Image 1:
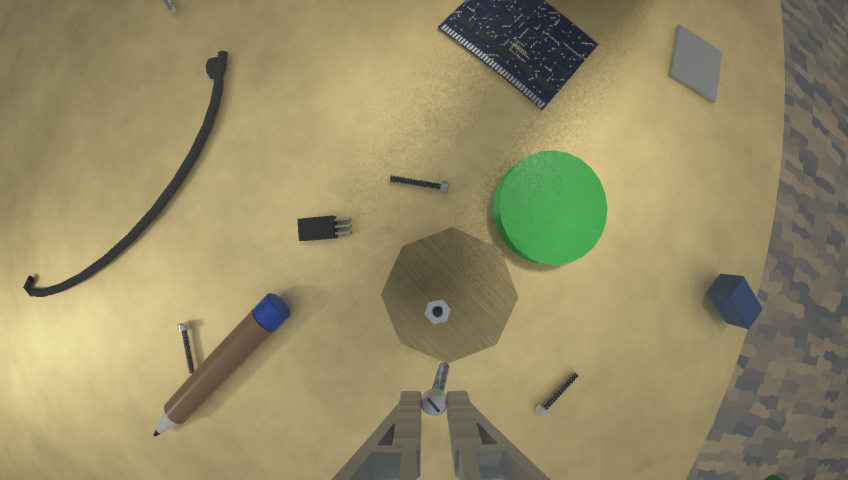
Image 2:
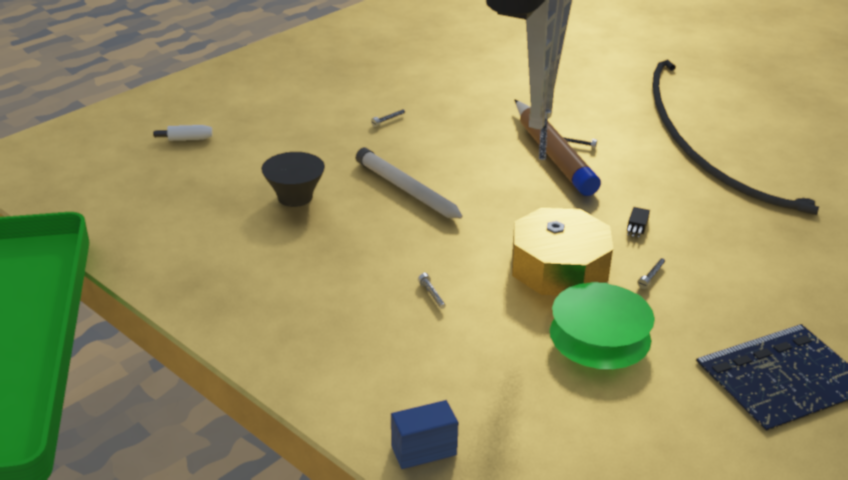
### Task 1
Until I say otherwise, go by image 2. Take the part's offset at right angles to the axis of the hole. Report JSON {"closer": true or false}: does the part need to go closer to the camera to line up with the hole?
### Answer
{"closer": true}
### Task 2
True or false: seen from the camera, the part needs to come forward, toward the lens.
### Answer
True
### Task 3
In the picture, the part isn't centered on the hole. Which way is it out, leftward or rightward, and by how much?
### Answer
Leftward, 12.0 mm
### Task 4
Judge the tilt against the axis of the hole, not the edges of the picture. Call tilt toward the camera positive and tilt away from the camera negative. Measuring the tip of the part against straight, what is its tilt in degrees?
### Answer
+9°
